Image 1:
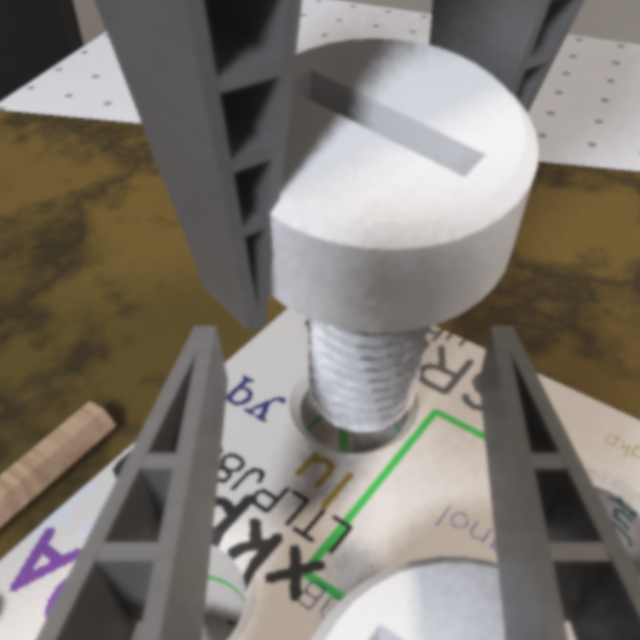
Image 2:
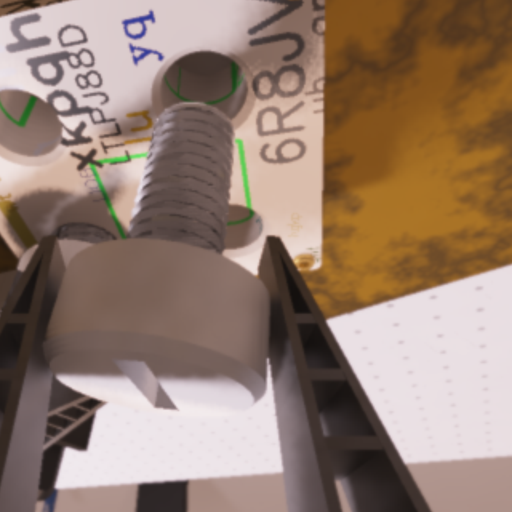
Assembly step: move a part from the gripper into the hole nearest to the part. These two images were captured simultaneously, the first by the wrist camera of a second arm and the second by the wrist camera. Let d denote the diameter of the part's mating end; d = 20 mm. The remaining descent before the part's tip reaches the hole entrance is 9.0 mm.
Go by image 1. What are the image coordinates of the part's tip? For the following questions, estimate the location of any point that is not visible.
[362, 387]
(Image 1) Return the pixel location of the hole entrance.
[354, 402]
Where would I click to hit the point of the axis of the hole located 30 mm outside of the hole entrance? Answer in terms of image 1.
[354, 285]
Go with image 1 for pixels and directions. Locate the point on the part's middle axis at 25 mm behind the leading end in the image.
[368, 303]
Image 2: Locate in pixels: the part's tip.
[194, 133]
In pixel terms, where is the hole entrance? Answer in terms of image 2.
[203, 97]
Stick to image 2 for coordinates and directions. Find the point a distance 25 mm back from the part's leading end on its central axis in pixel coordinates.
[179, 217]
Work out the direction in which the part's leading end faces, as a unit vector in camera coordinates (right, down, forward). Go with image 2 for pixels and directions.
[0.16, -0.83, 0.54]
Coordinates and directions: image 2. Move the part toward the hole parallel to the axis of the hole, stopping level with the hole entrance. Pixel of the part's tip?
[195, 111]
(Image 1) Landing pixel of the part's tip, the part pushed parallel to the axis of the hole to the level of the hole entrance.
[361, 418]
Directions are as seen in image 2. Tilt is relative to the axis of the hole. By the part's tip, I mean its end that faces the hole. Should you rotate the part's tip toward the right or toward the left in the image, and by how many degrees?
Toward the left, 6°
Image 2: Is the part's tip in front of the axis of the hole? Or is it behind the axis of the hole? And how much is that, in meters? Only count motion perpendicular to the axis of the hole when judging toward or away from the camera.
0.0041 m behind
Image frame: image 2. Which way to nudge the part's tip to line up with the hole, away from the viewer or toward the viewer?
toward
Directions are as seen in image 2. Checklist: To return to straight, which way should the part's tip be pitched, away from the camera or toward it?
The tip should be pitched 8° away from the camera.
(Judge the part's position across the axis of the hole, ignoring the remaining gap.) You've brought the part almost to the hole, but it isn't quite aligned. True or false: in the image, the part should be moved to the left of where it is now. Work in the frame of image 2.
False
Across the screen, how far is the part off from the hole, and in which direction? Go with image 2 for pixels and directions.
1.8 mm to the left
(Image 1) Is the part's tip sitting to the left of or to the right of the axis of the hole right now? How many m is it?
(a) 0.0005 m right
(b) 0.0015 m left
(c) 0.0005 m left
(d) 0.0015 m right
d
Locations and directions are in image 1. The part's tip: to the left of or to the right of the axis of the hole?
right
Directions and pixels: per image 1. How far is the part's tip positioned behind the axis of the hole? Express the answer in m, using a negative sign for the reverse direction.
-0.0042
